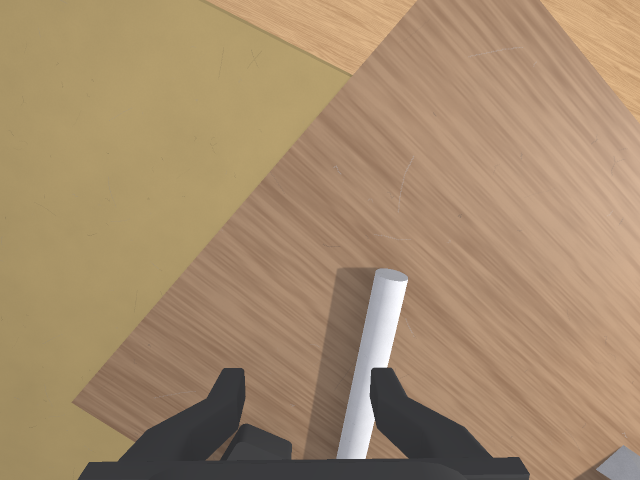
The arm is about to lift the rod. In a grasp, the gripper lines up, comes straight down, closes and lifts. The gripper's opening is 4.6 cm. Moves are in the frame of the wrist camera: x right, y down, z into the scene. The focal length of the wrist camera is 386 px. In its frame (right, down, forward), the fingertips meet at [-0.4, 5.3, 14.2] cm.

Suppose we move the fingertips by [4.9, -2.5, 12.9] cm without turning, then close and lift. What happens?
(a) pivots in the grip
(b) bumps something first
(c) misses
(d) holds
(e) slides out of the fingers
d

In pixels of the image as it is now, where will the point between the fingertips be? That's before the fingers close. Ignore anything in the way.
[384, 279]

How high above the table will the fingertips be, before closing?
1.0 cm
